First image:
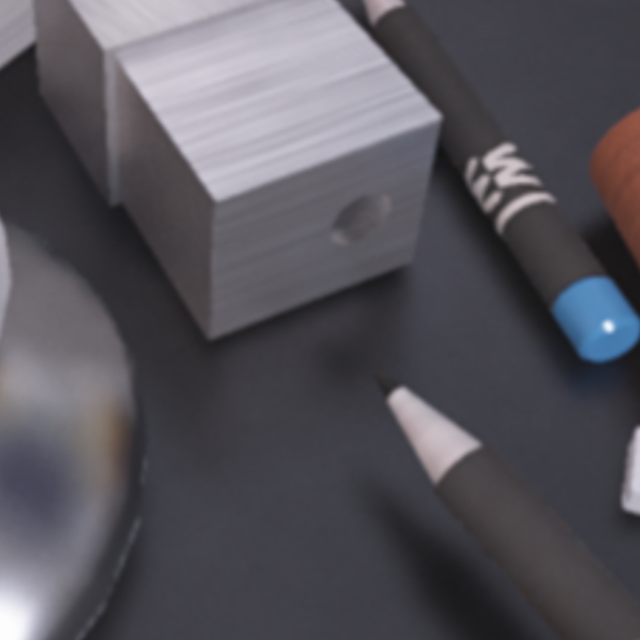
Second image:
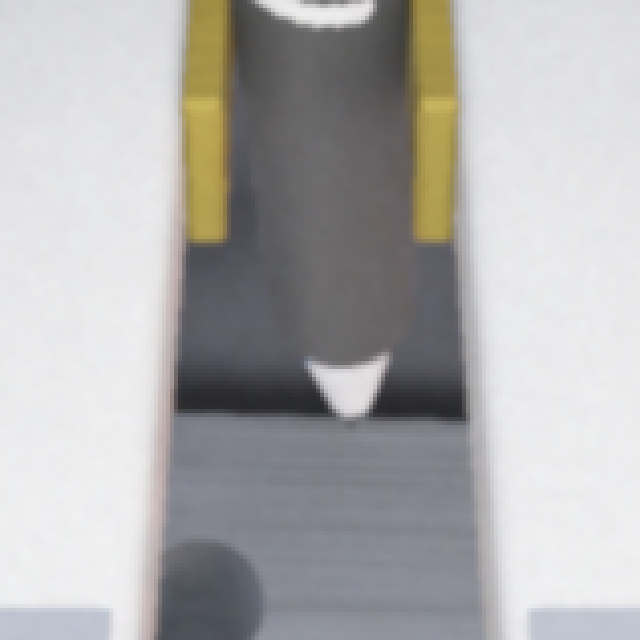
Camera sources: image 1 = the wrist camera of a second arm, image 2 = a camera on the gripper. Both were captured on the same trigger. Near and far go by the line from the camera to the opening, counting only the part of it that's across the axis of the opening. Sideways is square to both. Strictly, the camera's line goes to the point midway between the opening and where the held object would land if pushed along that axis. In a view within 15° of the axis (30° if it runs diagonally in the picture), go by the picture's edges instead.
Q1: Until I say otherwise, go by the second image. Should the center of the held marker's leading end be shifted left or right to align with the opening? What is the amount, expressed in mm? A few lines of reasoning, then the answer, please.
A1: Leading end at [353, 424], opening at [200, 602]
Gap along the axis ≈ 25.4 mm
Pushed straight in, it lands at [333, 548]
Its miss has a component of 126.5 px right
Scale that way ≈ 10.69 px/mm
Offset = 126.5 / 10.69 = 11.8 mm
=> 11.8 mm left
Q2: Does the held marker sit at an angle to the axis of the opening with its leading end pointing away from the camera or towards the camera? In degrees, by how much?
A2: 1° away
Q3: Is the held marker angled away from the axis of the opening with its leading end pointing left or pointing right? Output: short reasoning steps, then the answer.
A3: Leading end at [353, 424]
50 mm back along its center line: [325, 93]
If it were straight, that would be at [406, 93]
The difference has a component of 80.0 px left
At about 14.42 px/mm, that's 80.0 / 14.42 = 5.5 mm
Its back end leans asin(5.5 / 50) = 6° that way, so its leading end points right
=> right
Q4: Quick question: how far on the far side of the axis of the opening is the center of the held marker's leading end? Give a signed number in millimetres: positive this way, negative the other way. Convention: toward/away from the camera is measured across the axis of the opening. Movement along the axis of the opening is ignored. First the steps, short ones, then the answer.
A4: The second image: leading end at [353, 424], opening at [200, 602]
The first image: leading end at [375, 372], opening at [360, 218]
Let g be the gap along the axis, d the offset away from the second image's camera, and s the offset to the right in the second image
s ≈ 11.8 mm
In the second image it looks 14.9 mm out along the axis: 0.38 g + 0.92 d - 0.07 s = 14.9
In the first image it looks 21.1 mm out along the axis: 0.85 g + 0.43 d - 0.29 s = 21.1
Solving: g = 25.5 mm, d = 6.5 mm
=> 6.5
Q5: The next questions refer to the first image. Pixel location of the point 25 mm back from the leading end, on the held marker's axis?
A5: [481, 490]
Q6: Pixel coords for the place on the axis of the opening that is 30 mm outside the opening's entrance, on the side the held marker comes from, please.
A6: [461, 346]
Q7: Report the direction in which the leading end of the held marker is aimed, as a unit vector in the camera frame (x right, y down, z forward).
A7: [-0.50, -0.59, 0.64]
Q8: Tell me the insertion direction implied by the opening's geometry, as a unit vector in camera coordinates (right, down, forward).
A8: [-0.40, -0.63, 0.67]
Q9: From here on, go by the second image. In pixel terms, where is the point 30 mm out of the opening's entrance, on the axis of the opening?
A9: [208, 457]
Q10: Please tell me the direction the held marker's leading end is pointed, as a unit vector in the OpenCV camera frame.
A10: [0.05, 0.67, 0.74]
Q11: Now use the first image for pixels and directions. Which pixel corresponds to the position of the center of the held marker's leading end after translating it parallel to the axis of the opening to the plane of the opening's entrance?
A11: [296, 262]
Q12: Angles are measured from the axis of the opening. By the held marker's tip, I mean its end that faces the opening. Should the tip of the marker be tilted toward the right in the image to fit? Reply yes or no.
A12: yes
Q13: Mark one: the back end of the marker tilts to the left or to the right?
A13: right
